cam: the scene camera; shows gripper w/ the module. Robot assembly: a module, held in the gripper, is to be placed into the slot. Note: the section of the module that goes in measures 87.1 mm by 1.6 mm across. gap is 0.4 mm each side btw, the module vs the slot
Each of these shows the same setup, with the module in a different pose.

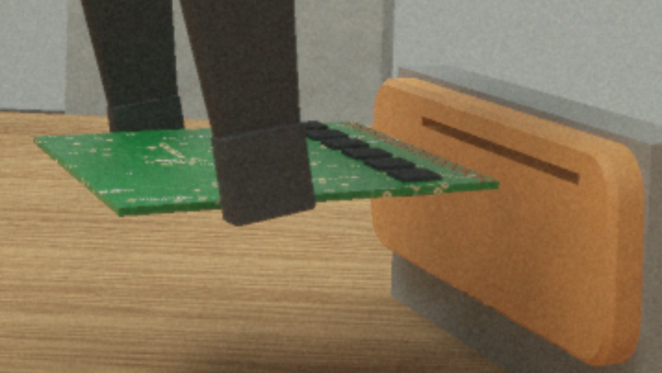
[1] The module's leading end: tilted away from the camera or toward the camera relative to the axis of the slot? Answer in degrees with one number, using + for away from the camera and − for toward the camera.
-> 0
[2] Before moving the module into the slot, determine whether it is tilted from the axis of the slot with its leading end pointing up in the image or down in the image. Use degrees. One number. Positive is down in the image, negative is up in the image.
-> 0

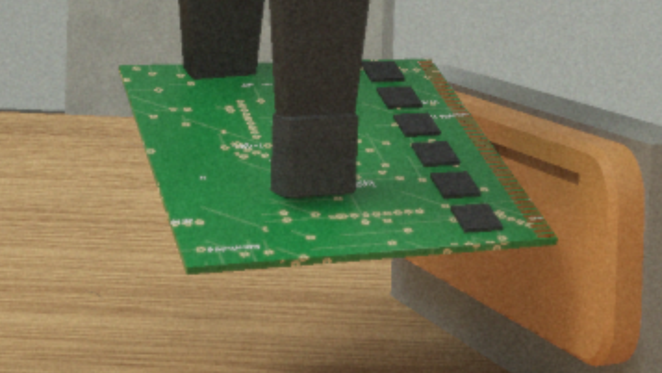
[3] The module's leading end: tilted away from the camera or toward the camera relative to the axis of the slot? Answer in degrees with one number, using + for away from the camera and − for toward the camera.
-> -3
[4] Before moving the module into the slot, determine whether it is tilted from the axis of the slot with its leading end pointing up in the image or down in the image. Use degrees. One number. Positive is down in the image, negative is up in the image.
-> 1

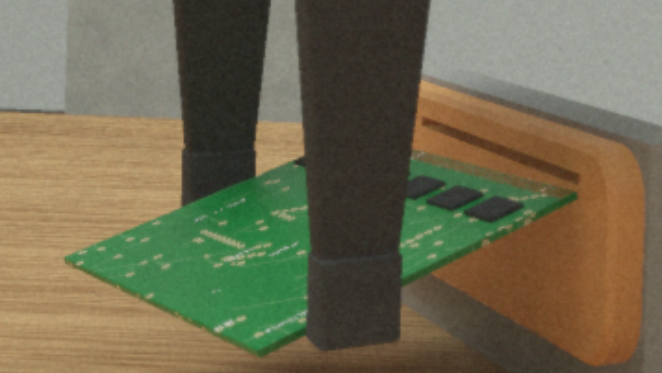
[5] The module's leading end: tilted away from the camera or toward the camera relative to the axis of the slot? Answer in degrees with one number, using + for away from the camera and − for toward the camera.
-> 8
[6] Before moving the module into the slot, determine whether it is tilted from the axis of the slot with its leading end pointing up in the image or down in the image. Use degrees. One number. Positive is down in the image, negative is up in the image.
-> -19

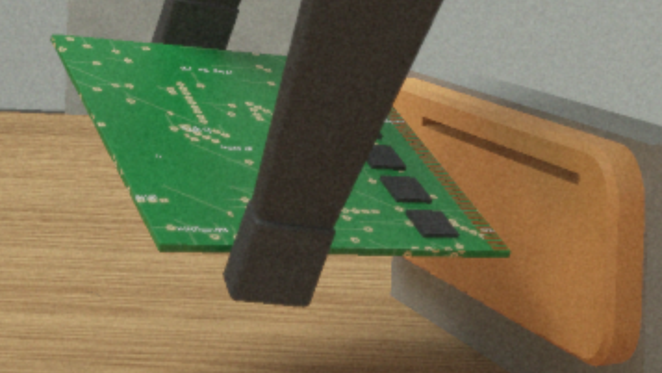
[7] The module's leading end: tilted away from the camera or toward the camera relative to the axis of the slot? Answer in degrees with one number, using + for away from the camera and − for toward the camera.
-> 7
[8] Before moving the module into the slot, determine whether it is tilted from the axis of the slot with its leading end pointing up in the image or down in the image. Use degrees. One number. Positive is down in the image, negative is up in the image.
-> 6

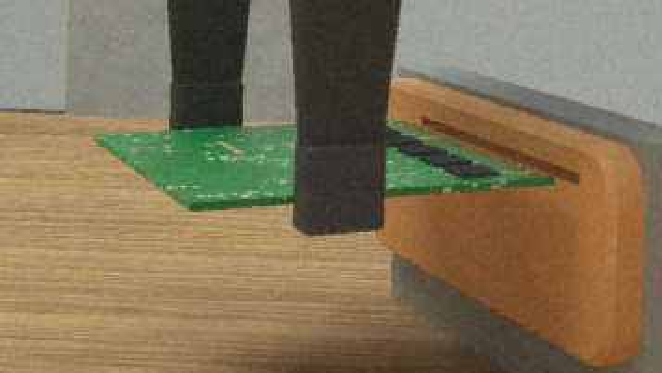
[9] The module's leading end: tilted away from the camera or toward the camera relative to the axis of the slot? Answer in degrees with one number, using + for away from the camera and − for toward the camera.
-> 0
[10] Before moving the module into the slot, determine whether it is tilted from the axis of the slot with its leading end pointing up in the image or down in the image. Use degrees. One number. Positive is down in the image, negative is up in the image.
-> 0

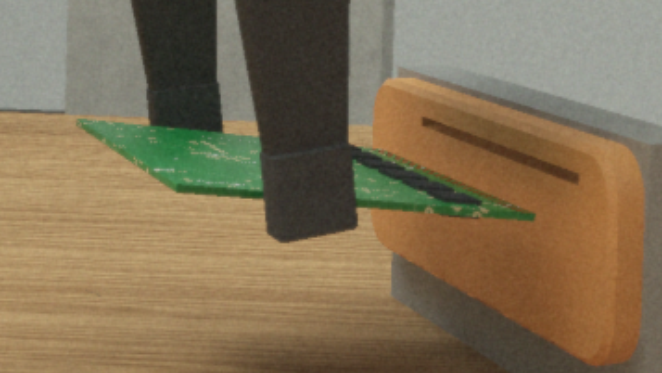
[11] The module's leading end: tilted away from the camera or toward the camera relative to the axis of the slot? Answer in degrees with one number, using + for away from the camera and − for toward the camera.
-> 2
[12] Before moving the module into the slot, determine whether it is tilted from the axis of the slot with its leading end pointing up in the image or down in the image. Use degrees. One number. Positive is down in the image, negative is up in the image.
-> 9

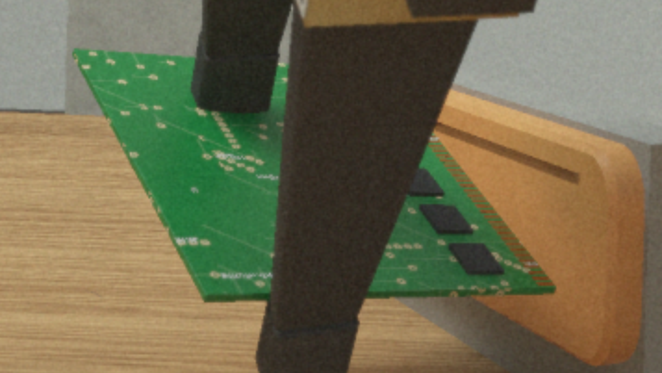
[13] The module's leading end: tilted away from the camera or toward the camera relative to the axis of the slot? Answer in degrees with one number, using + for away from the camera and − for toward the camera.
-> 9
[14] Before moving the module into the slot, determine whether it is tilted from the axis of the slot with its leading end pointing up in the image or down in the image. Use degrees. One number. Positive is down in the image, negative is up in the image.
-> 5

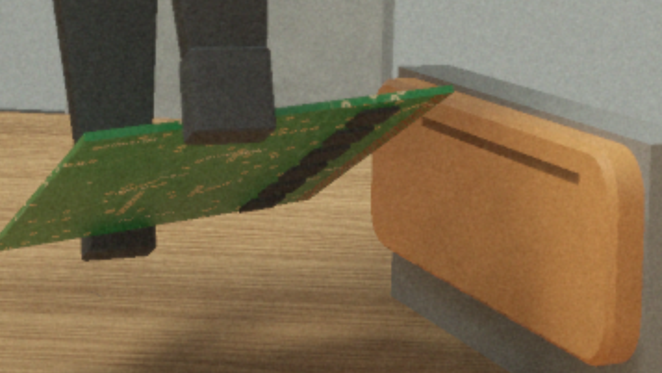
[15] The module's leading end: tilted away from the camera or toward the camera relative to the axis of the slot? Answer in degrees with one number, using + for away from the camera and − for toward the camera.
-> 4
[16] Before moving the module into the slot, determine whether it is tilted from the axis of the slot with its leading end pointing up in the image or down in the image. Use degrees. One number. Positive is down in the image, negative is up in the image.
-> -5
